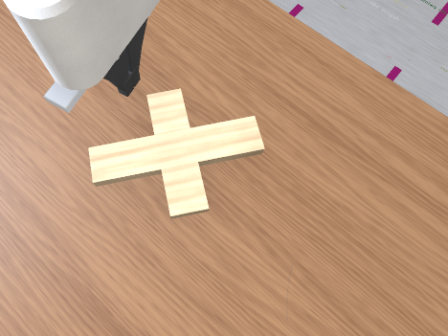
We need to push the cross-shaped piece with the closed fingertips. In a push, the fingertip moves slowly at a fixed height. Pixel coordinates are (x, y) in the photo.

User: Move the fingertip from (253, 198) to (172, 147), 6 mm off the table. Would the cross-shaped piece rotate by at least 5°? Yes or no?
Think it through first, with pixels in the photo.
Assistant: In the photo, it goes mostly left.
The center of mass is at (176, 150).
The push's line passes through the center of mass.
Pushing left, through the center of mass, slides it with almost no turn.
Answer: No
